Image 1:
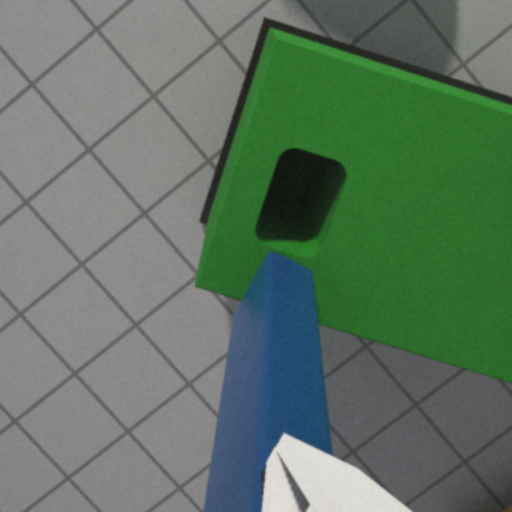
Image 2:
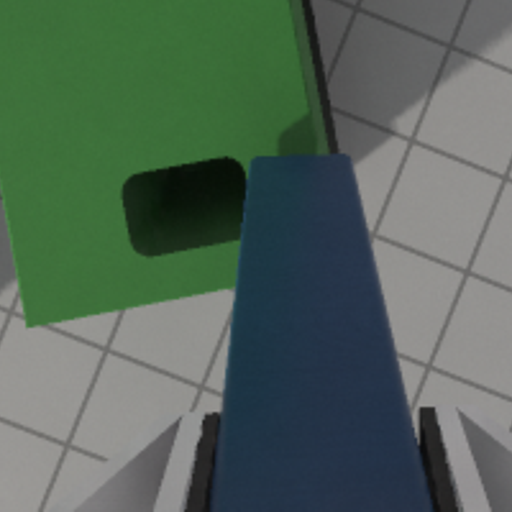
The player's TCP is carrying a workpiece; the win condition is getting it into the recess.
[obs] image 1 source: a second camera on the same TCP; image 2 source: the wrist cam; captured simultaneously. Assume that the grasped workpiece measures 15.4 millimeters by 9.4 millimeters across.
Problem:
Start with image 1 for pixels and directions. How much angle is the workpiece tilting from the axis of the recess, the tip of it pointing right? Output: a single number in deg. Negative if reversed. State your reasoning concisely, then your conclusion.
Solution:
Tip at [272, 296]
30 mm back along its center line: [270, 380]
If it were straight, that would be at [278, 377]
The difference has a component of 8.5 px left
At about 7.07 px/mm, that's 8.5 / 7.07 = 1.2 mm
Its rear end leans asin(1.2 / 30) = 2° that way, so its tip points right
Answer: 2
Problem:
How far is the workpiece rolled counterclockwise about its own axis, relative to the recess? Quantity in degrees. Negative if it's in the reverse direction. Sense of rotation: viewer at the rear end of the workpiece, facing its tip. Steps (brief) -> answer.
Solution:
Across its tip, its midline runs from [249, 285] to [295, 308]
Matched to the recess, that would run from [248, 288] to [297, 304]
So it's rolled about 10° clockwise
Answer: -10
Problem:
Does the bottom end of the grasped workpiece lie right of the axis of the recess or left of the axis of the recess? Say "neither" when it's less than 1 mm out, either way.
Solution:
Left
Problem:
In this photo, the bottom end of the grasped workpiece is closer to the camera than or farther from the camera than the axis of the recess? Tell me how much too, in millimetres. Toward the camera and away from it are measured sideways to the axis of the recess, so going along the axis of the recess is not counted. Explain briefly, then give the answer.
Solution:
Image 1: tip at [272, 296], recess at [300, 203]
Image 2: tip at [301, 186], recess at [187, 206]
Let g be the gap along the axis, d the offset away from image 1's camera, and s the offset to the right in image 1
s ≈ -7.2 mm
In image 1 it looks 15.1 mm out along the axis: 0.27 g + 0.96 d + 0.1 s = 15.1
In image 2 it looks -8.4 mm out along the axis: 0.34 g - 0.8 d - 0.5 s = -8.4
Solving: g = 2.1 mm, d = 15.9 mm
Answer: Farther, 15.9 mm
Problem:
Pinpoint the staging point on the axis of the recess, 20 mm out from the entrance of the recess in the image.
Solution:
[308, 237]
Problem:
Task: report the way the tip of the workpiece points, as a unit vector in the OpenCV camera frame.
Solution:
[0.04, -0.17, 0.98]
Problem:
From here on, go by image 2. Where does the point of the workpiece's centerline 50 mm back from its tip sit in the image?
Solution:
[310, 362]
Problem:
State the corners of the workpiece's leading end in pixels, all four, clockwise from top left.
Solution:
[249, 156], [352, 153], [353, 215], [249, 218]
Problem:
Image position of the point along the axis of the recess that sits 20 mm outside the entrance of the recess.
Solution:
[167, 258]
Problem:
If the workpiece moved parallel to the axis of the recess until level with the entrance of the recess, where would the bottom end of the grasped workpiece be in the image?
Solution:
[301, 182]
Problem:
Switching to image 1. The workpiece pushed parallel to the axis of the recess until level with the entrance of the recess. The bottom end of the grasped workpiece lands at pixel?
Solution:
[272, 292]
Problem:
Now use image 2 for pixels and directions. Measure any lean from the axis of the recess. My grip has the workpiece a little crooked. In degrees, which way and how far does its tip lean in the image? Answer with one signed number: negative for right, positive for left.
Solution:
2°
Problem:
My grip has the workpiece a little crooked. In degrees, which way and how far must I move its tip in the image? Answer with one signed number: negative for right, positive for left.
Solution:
-2°
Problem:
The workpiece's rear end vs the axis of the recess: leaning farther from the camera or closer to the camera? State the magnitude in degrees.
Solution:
Farther, 1°
